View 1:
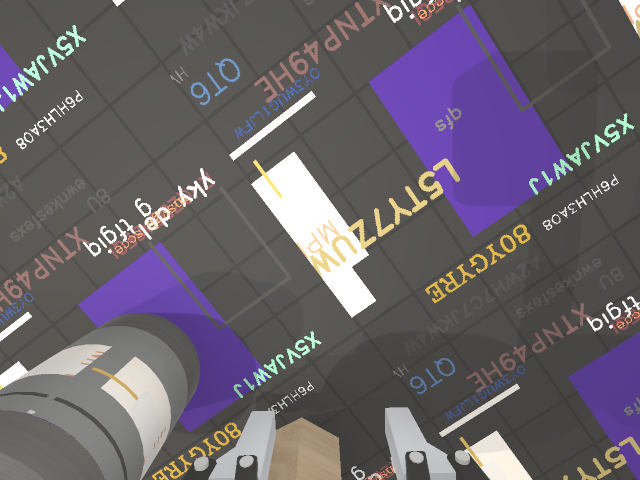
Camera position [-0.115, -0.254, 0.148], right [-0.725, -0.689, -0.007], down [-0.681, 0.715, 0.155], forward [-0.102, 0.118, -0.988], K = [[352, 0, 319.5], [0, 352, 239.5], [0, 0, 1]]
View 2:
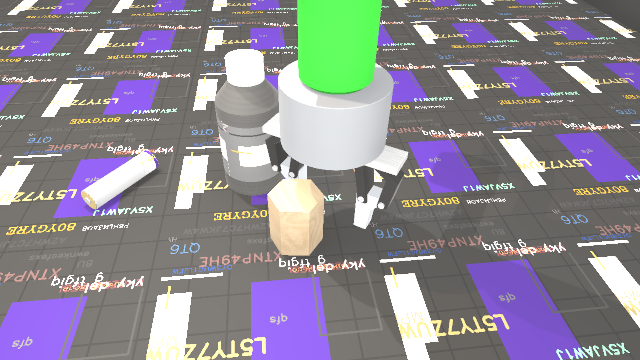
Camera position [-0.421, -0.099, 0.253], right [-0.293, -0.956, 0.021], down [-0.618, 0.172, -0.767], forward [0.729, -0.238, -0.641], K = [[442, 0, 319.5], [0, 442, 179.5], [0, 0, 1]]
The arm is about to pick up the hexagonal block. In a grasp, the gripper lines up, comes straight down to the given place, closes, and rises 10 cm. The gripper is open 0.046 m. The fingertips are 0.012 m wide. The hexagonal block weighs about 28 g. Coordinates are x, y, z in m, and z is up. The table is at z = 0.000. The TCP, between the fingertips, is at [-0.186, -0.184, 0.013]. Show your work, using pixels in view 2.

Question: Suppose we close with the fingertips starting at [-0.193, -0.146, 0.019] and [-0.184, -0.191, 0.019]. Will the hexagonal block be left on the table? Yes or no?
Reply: Open fingertips: [283, 221] and [337, 201]
Their height above the table: 0.019 m
Way in: a finger hits the hexagonal block at [278, 191].
Answer: Yes
